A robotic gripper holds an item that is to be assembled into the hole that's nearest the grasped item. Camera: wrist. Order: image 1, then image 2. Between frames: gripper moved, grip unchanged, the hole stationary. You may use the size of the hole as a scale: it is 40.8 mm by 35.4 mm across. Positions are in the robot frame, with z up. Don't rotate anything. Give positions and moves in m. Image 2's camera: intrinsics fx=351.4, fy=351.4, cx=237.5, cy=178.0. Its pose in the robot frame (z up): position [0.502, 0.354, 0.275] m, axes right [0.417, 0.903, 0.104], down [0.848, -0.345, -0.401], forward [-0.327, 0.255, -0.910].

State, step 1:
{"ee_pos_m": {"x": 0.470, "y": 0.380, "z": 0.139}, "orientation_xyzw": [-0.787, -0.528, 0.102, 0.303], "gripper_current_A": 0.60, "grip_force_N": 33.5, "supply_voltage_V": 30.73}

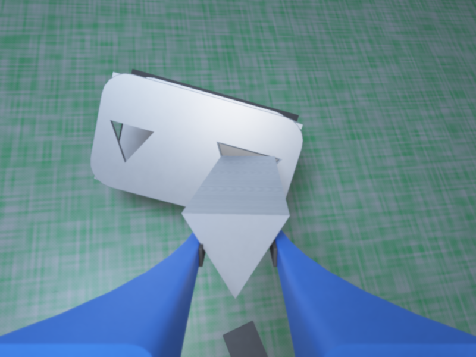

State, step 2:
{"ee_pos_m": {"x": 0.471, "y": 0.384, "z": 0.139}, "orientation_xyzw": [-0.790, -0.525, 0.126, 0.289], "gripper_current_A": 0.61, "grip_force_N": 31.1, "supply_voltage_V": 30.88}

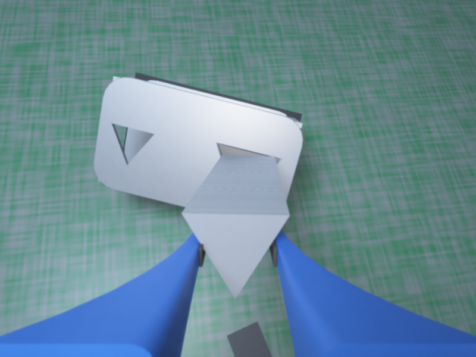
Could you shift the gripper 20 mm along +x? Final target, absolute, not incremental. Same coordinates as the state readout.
{"x": 0.491, "y": 0.384, "z": 0.139}

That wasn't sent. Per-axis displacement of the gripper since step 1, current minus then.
{"x": 0.001, "y": 0.004, "z": 0.000}

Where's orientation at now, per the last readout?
[-0.790, -0.525, 0.126, 0.289]
